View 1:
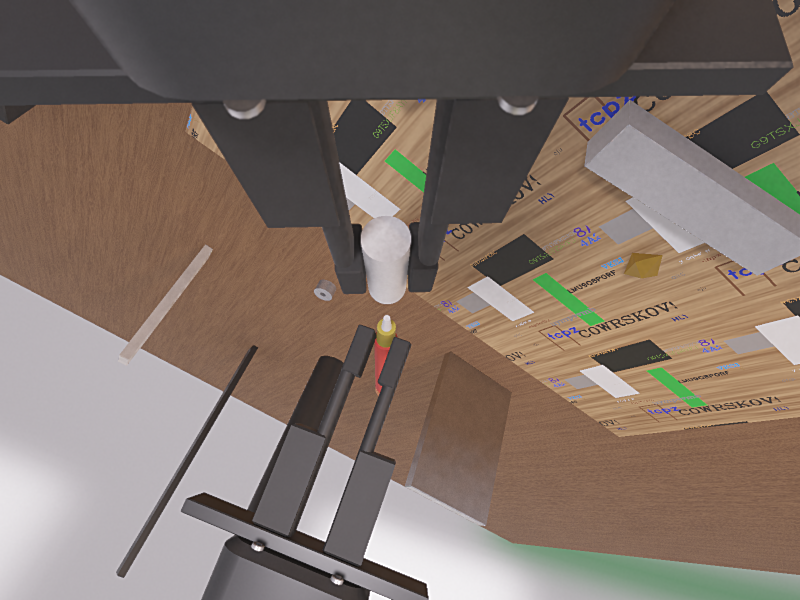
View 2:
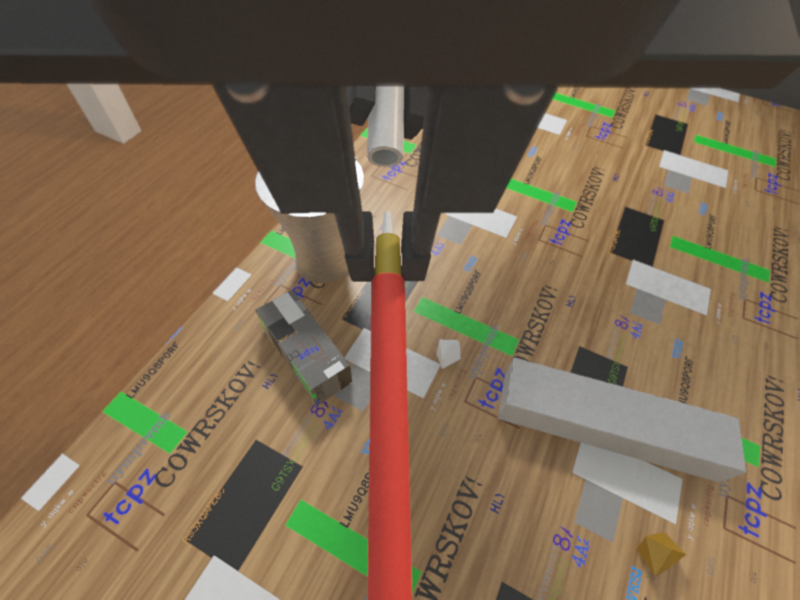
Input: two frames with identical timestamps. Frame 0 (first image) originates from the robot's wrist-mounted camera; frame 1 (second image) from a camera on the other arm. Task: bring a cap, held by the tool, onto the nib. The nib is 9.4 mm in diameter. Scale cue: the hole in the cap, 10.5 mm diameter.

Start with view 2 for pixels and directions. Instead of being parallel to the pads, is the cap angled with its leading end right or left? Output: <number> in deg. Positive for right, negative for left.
0

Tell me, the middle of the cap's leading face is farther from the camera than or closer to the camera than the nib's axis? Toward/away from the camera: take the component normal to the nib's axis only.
farther

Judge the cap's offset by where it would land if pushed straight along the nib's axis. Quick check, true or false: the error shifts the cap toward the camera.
False

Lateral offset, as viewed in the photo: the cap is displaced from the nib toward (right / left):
Left

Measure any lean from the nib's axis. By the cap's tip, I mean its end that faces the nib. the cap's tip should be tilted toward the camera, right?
yes

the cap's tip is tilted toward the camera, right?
no

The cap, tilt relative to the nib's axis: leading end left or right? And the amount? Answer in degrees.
left, 1°
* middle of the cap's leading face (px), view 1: [387, 286]
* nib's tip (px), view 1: [386, 318]
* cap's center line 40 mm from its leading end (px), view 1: [386, 244]
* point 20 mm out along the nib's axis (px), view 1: [387, 299]
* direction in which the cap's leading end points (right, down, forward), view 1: [-0.02, 0.27, 0.96]
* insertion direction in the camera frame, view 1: [-0.04, 0.41, 0.91]
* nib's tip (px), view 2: [387, 213]
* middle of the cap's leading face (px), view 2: [384, 157]
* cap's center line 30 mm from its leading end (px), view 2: [386, 93]
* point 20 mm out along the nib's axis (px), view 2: [387, 169]
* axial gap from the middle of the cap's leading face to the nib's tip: 27.5 mm
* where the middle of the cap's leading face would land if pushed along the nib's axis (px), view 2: [384, 216]
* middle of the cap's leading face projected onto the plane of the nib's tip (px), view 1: [386, 313]

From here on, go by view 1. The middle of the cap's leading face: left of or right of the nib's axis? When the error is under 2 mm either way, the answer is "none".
none
